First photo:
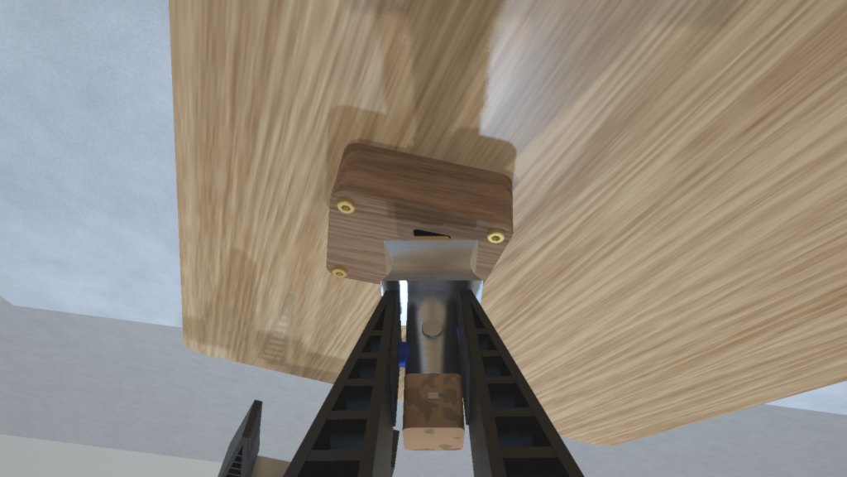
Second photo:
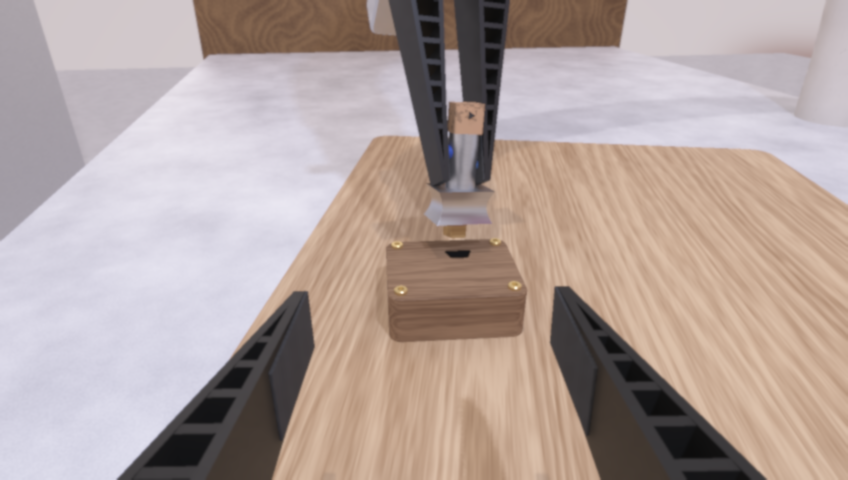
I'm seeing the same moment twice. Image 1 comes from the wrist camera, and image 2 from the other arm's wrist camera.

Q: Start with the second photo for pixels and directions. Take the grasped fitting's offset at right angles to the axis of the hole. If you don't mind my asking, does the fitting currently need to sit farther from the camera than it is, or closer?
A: closer
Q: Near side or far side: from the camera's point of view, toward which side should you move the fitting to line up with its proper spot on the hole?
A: Near side
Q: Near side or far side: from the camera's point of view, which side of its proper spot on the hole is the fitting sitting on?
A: Far side
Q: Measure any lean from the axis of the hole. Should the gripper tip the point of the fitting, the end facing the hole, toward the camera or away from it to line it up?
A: Away from it
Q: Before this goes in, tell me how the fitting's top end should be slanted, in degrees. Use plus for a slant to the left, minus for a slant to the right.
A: +2.1°
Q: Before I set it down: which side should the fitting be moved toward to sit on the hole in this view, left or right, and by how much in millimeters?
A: Right, 2 millimeters
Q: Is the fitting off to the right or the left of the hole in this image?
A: The left
